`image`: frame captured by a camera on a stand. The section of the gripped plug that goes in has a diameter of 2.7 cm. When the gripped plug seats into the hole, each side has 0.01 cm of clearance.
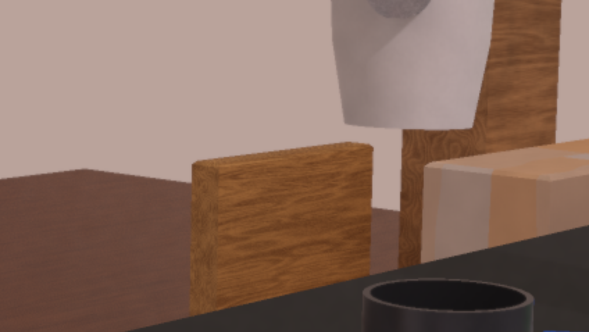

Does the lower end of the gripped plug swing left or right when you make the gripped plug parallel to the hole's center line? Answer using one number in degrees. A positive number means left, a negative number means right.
0.0
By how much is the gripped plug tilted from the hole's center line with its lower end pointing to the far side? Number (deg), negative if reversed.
-2.4
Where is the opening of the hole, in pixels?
[448, 294]
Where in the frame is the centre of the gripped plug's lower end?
[408, 125]
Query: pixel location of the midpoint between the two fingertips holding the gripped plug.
[413, 11]
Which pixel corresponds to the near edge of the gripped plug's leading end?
[407, 129]
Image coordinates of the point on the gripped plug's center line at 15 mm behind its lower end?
[411, 37]
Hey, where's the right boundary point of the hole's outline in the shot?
[526, 297]
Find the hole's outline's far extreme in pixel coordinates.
[447, 280]
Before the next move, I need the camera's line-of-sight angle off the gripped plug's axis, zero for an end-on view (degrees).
86.5°
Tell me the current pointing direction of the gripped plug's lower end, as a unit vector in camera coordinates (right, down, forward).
[-0.03, 1.00, 0.09]
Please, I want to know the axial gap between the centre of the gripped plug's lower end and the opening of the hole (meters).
0.0296 m
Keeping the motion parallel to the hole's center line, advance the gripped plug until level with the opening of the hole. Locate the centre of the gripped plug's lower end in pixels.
[402, 295]
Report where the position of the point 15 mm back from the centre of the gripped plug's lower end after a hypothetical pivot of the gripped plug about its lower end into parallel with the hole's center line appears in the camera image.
[410, 37]
